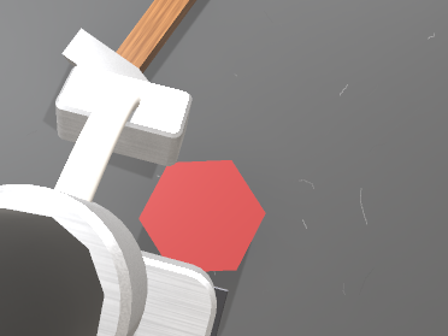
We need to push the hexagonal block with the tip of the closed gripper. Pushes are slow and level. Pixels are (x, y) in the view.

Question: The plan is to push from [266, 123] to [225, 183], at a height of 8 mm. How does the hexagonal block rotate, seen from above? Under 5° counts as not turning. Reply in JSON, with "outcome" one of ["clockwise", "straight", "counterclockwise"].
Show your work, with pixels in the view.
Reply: In the view, it goes mostly down.
The center of mass is at [202, 216].
The push's line passes through the center of mass.
Pushing down, through the center of mass, slides it with almost no turn.
Answer: {"outcome": "straight"}
